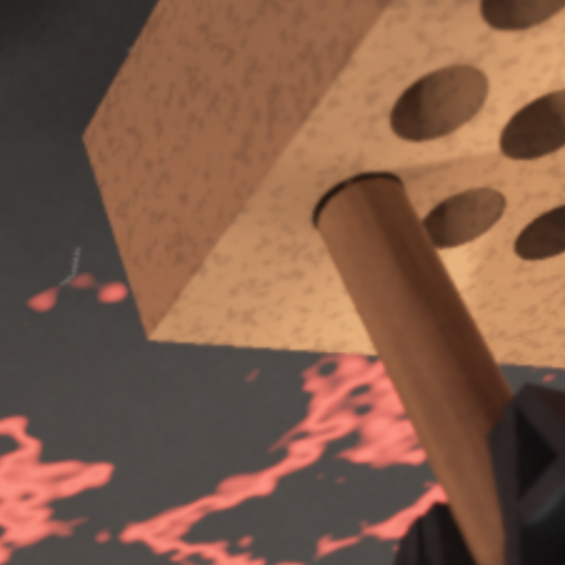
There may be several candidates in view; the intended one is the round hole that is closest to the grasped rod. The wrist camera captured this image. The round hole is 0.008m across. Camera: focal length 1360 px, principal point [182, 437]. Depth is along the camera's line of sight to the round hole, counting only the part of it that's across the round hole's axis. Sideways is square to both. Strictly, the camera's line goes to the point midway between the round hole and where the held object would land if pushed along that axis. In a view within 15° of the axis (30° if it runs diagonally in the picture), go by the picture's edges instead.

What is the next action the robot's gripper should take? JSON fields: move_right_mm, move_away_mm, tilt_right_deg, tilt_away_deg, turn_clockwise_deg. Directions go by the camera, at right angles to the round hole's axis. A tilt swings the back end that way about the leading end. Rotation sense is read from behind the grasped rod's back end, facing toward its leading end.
{"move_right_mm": 0.0, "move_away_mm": 0.0, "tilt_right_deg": -2, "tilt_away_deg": 3, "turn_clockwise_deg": 0}
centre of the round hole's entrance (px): [358, 204]
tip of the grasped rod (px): [359, 208]
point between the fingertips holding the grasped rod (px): [523, 479]
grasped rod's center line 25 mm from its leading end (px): [484, 454]
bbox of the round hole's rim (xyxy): [311, 171, 404, 236]
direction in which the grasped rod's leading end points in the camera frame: [-0.29, -0.80, 0.52]
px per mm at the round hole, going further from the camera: 7.0
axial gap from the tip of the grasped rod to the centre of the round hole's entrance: 0.0004 m
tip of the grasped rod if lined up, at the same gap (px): [359, 208]
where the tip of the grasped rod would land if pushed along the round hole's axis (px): [358, 204]
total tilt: 4°
